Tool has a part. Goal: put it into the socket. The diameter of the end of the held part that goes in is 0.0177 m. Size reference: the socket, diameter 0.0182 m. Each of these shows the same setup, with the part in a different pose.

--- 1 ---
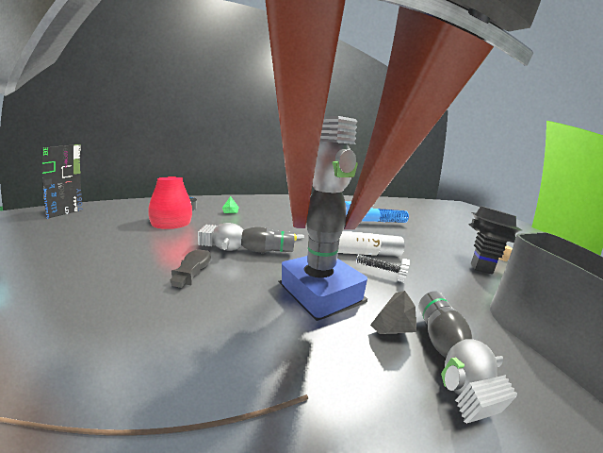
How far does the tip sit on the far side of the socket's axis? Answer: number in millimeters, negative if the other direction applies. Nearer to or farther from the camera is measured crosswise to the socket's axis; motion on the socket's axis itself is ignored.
-7
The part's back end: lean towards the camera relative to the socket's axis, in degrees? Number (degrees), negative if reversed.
2

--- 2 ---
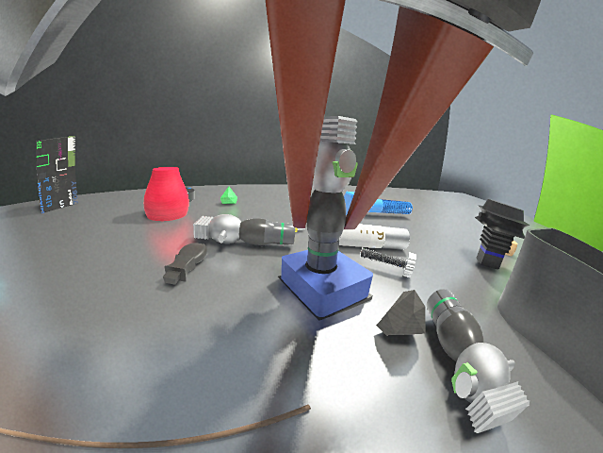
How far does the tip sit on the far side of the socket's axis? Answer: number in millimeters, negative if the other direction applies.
0
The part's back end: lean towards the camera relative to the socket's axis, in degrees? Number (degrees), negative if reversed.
0

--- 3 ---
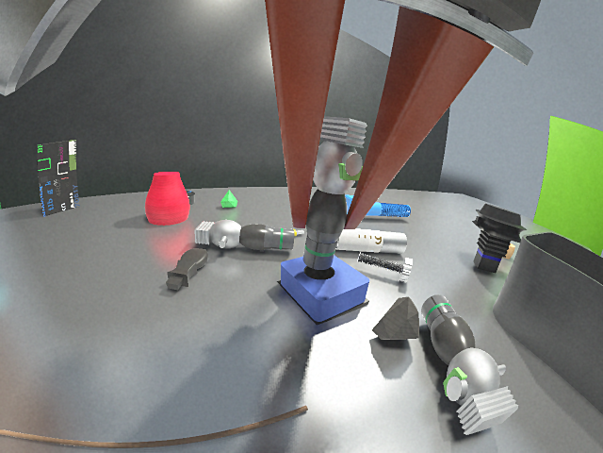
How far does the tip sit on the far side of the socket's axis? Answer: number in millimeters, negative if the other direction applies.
-2
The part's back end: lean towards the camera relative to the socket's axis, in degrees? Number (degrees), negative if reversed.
1

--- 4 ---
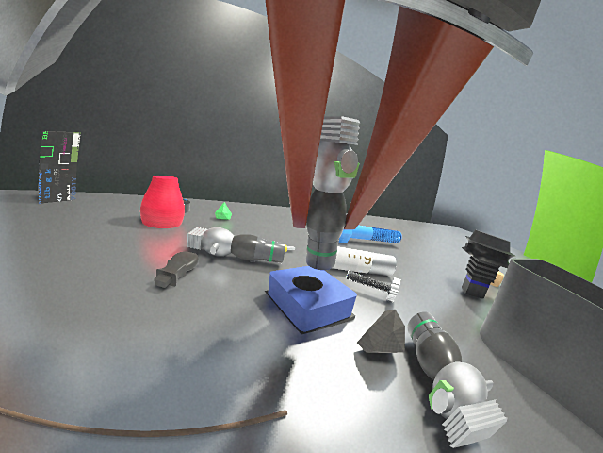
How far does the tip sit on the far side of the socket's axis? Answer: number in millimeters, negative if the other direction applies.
-1
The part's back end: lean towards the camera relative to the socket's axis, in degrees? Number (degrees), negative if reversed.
6

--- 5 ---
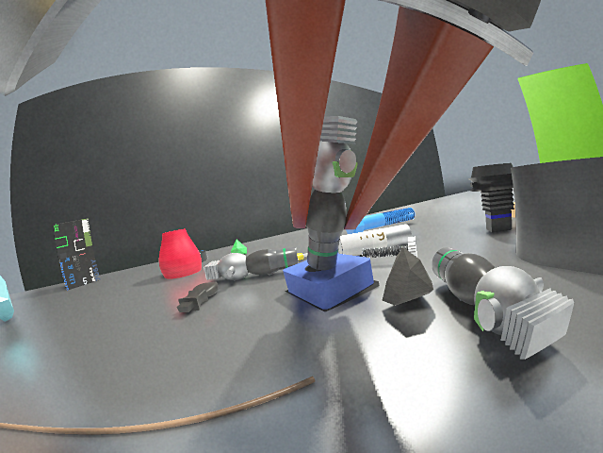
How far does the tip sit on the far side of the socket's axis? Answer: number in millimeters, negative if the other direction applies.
-5
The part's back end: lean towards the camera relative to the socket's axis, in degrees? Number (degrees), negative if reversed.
14

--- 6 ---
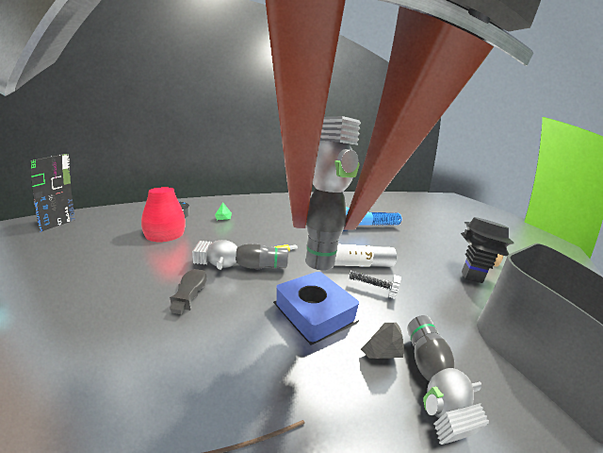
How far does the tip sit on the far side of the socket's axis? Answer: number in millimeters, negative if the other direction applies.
-4
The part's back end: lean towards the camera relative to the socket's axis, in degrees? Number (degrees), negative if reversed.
-2

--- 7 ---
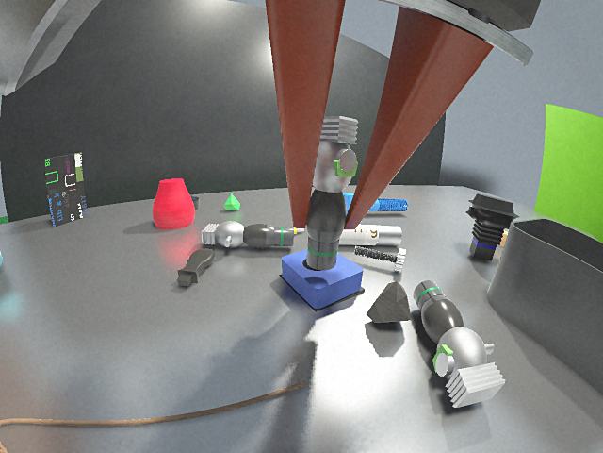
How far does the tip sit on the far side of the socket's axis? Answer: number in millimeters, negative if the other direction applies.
-16
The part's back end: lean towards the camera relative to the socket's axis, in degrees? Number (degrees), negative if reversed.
-1

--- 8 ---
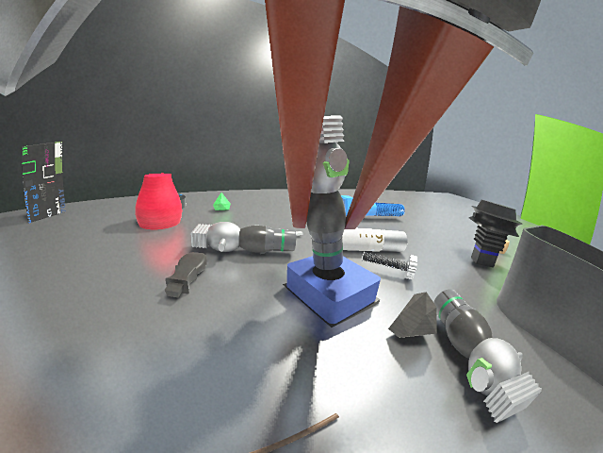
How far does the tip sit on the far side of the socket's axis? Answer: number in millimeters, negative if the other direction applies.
3
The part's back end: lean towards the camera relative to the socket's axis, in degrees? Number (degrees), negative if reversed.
3
